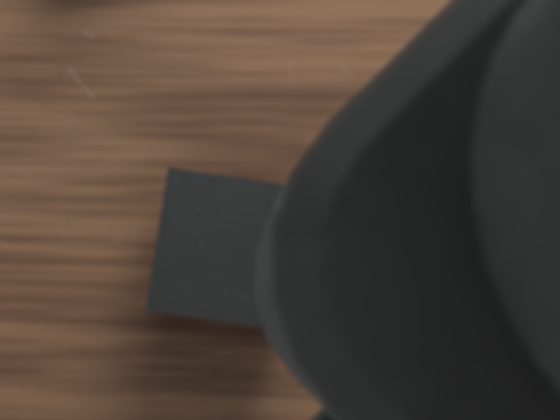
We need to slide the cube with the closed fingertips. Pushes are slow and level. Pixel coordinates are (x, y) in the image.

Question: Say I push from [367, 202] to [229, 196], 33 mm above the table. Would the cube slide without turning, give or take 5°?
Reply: No.
